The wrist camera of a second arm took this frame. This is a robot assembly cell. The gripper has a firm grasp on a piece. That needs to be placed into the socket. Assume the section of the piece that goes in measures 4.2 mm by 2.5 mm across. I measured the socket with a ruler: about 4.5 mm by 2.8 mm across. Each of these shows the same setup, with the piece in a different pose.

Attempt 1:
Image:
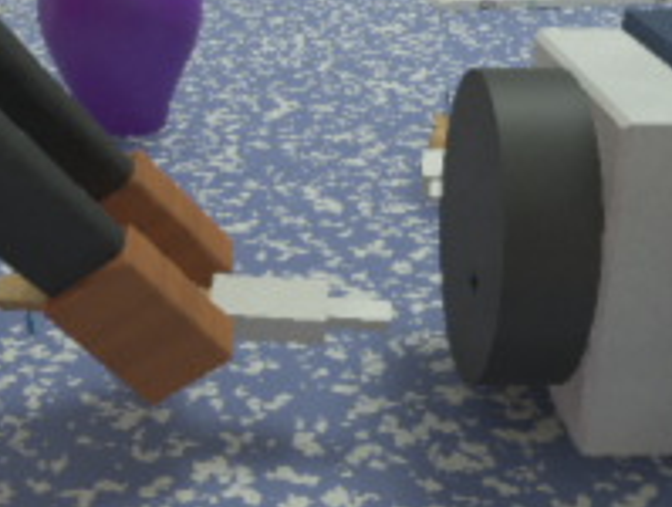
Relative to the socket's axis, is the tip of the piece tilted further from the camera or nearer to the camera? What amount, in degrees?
6° nearer
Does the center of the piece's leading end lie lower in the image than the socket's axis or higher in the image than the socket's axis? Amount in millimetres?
5.2 mm lower
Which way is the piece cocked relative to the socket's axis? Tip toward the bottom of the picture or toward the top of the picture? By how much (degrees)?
3° down
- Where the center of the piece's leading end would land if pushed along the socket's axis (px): (478, 317)

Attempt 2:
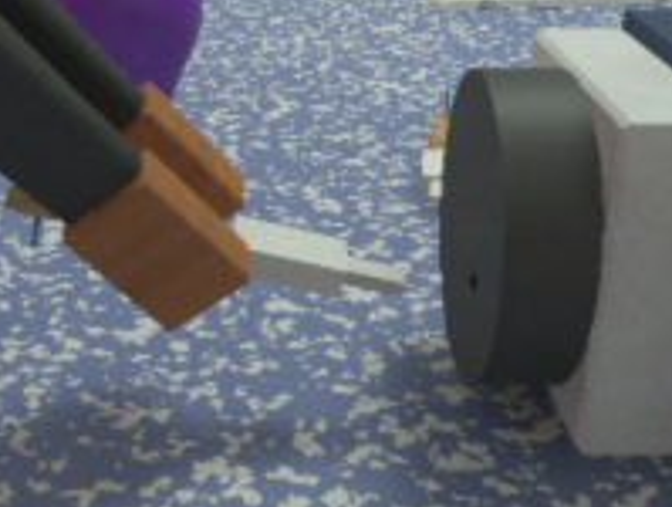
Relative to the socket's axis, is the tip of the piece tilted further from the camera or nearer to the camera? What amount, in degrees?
4° further
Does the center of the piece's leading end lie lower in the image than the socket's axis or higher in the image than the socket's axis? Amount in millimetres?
0.0 mm
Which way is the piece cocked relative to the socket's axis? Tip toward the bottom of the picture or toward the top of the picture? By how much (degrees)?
13° down
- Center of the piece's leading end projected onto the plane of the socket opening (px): (473, 283)

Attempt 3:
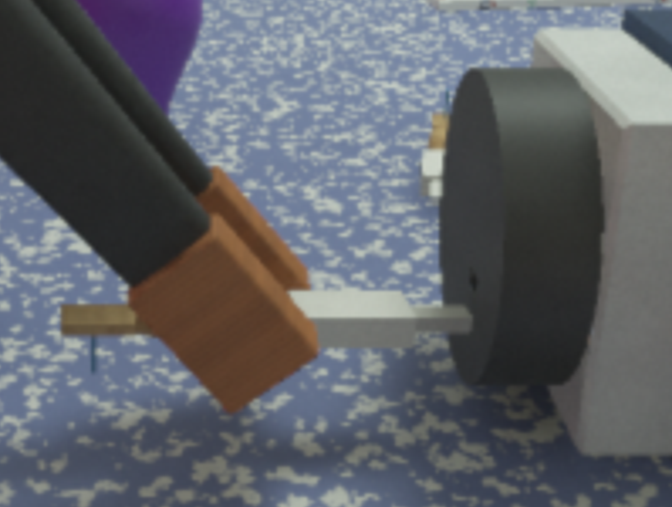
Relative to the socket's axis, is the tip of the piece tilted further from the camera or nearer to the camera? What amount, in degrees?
8° further
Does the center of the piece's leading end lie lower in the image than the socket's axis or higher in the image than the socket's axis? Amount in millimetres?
5.4 mm lower
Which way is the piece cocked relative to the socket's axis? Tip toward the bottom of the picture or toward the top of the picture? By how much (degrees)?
0°
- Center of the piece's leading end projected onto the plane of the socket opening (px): (474, 318)

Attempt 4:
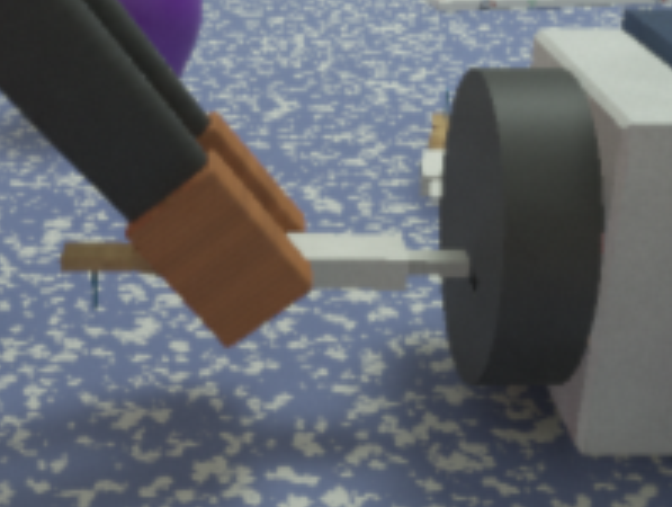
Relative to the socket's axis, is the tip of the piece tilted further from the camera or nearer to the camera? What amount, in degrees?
0°
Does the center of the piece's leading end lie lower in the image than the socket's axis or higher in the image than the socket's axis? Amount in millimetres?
3.0 mm higher
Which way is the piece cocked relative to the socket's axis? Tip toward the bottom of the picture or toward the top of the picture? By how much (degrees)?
1° down
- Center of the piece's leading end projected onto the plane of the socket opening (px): (475, 263)

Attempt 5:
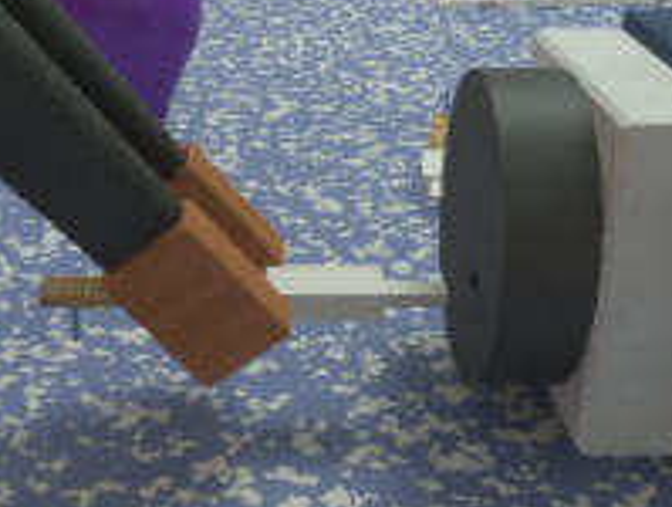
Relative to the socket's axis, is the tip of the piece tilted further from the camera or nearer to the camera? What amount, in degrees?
0°
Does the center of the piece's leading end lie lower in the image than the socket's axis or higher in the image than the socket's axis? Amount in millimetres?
1.7 mm lower
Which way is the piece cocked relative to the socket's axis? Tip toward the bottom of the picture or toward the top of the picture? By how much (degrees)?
0°
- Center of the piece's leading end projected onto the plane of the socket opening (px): (474, 294)

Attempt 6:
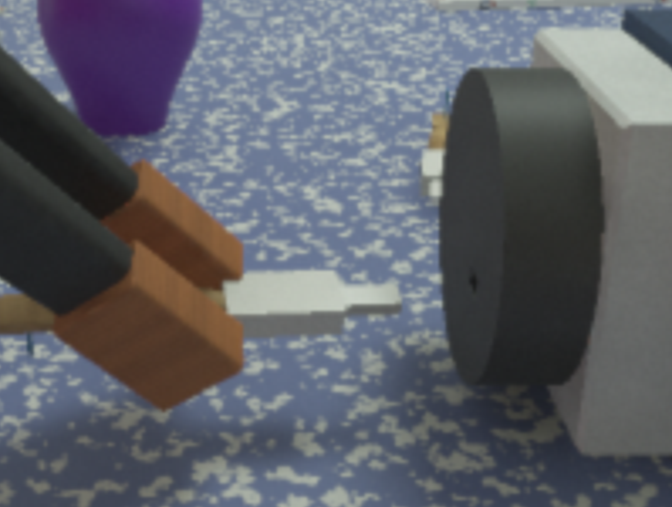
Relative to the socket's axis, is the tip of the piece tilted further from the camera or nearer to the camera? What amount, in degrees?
7° further
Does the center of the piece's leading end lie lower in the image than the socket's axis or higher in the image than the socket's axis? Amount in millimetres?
2.6 mm lower
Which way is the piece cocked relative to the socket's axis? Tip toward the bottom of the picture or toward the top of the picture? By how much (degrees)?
2° up
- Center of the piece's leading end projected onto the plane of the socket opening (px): (471, 299)

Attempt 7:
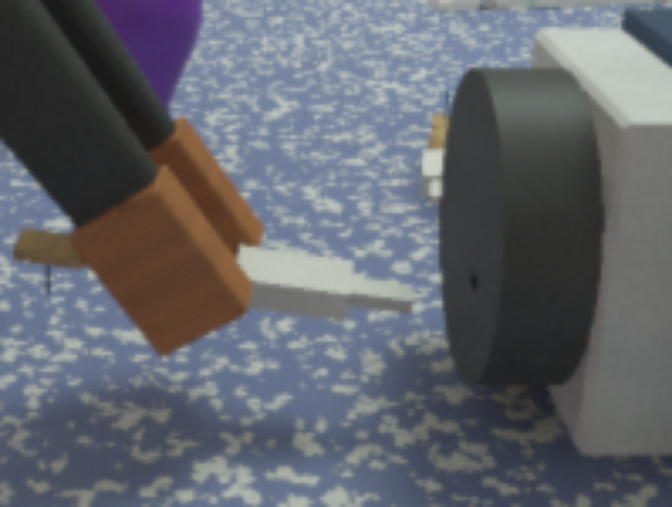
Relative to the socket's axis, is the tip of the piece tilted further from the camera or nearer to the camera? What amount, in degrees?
3° nearer
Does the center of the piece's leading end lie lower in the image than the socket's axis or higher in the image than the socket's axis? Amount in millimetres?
2.6 mm lower
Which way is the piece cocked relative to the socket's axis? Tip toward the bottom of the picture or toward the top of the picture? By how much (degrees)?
8° down
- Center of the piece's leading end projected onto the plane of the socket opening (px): (475, 300)

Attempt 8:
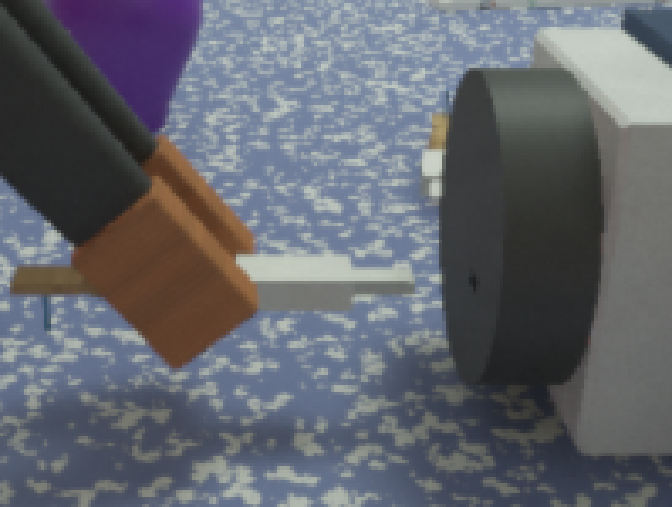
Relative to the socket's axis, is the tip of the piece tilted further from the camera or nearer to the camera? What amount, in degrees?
0°
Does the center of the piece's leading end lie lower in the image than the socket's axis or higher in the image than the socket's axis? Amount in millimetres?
0.0 mm
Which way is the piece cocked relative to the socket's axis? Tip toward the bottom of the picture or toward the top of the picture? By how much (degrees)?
0°
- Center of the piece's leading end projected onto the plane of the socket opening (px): (473, 283)
